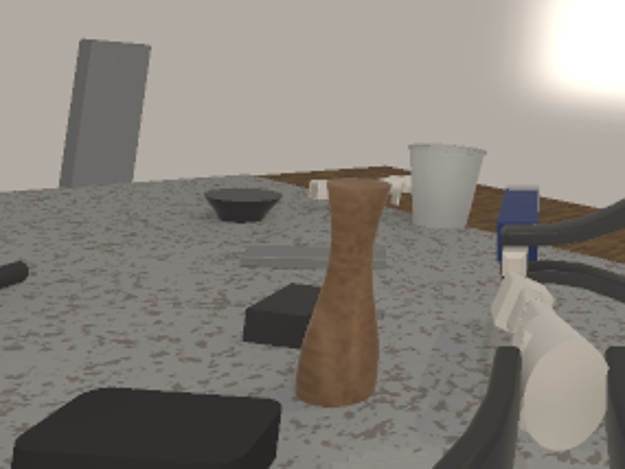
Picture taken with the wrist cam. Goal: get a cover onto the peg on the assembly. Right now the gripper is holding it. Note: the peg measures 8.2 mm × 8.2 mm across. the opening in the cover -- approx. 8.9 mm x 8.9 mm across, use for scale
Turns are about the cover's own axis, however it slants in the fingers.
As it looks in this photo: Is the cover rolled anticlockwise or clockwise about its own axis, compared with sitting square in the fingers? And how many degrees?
24° clockwise
